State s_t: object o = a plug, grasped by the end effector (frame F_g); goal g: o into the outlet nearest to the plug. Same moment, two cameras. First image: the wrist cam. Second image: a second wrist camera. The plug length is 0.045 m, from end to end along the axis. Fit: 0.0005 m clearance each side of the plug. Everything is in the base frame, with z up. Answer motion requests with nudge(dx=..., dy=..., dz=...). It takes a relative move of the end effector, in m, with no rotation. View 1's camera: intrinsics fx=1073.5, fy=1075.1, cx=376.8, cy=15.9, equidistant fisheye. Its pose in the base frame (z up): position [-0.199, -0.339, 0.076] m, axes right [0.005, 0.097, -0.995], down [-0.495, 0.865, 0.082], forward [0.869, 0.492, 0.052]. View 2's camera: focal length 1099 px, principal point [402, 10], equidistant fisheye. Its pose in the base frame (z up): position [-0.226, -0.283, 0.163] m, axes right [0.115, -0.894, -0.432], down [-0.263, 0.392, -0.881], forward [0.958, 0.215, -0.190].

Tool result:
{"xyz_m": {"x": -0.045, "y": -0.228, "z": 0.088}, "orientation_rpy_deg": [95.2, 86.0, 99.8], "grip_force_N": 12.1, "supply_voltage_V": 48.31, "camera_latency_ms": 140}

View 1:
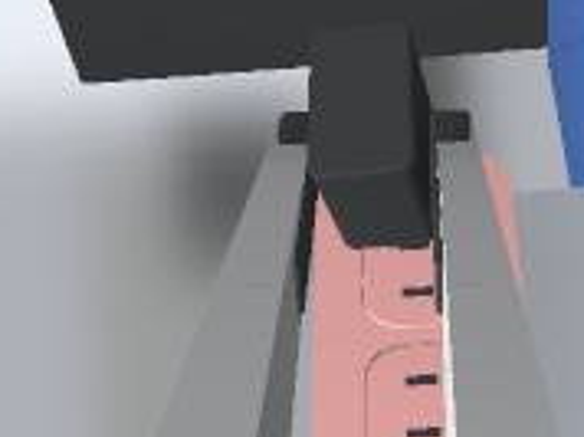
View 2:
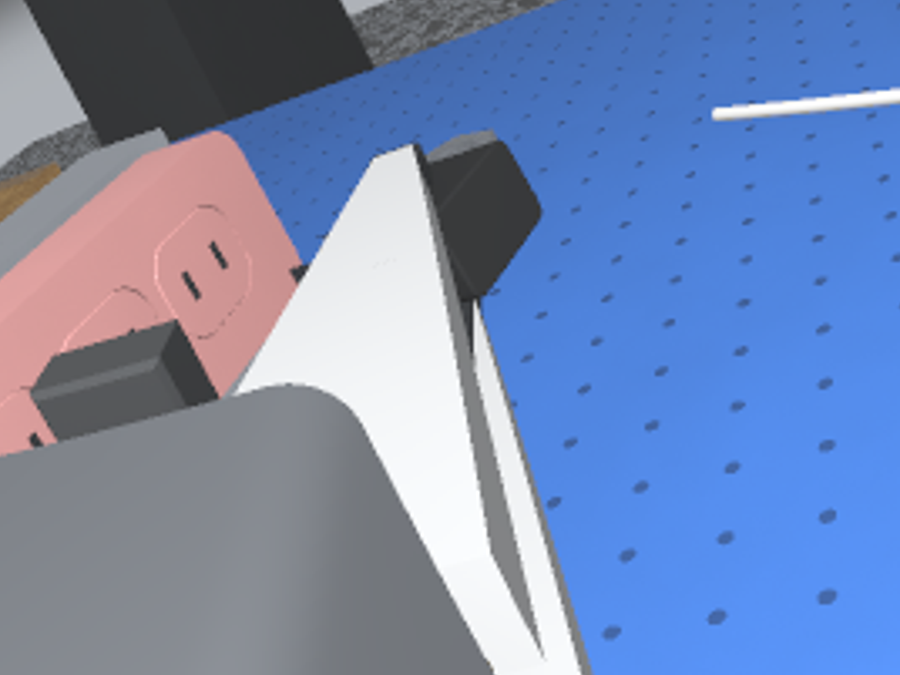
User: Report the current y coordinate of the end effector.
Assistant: -0.228 m
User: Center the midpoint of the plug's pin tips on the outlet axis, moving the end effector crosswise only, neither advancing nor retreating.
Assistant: nudge(dx=0.010, dy=-0.003, dz=0.000)
